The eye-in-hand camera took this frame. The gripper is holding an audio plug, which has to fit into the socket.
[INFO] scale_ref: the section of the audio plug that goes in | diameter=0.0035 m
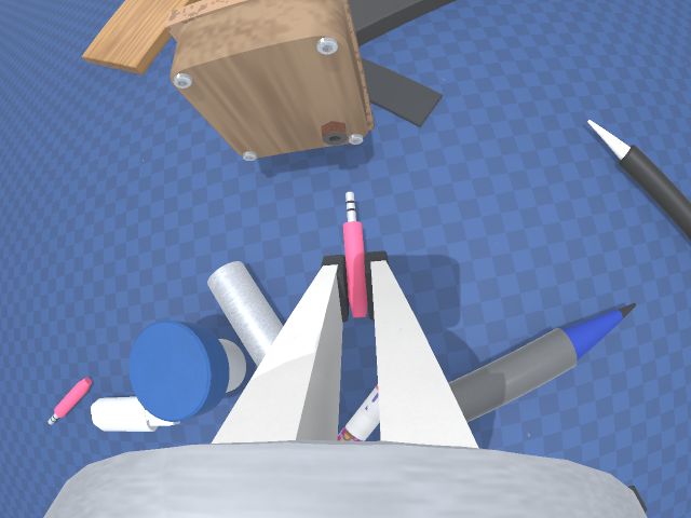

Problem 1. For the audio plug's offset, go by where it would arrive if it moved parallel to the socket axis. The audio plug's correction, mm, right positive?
-4.2 mm

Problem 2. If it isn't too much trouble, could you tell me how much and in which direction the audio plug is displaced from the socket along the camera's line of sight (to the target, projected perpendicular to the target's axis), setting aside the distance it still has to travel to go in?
22.8 mm away from the camera

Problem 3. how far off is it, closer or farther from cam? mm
farther, 22.8 mm
